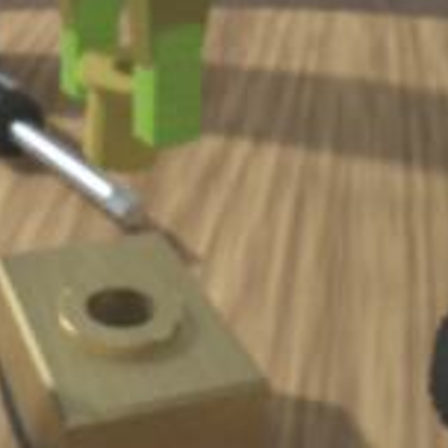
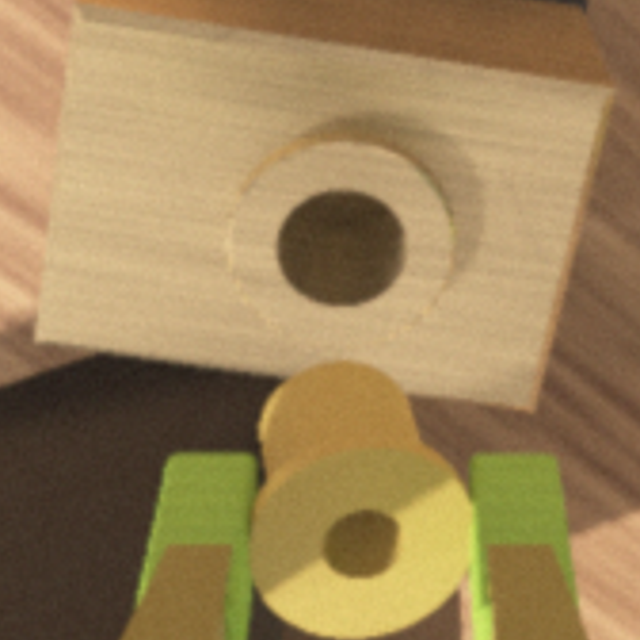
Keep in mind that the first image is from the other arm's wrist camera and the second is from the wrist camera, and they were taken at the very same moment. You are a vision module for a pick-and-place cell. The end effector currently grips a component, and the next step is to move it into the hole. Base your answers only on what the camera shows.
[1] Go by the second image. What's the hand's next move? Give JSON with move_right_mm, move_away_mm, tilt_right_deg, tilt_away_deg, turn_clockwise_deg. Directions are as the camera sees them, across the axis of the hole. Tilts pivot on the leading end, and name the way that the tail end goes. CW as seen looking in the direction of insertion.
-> {"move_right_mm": 0.7, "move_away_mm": -0.4, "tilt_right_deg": -7, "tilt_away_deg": 0, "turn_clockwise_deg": 0}
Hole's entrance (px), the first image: (120, 307)
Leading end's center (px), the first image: (122, 153)
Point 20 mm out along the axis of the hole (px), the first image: (124, 216)
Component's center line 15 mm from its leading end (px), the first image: (130, 76)
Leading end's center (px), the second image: (336, 427)
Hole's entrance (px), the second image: (341, 249)
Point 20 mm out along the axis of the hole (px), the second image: (343, 348)
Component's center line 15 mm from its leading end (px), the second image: (360, 532)
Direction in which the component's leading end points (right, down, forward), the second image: [-0.16, -0.39, 0.91]
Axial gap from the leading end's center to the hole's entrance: 32.5 mm
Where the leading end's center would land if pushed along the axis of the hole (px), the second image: (334, 252)
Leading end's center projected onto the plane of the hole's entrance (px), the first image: (116, 305)
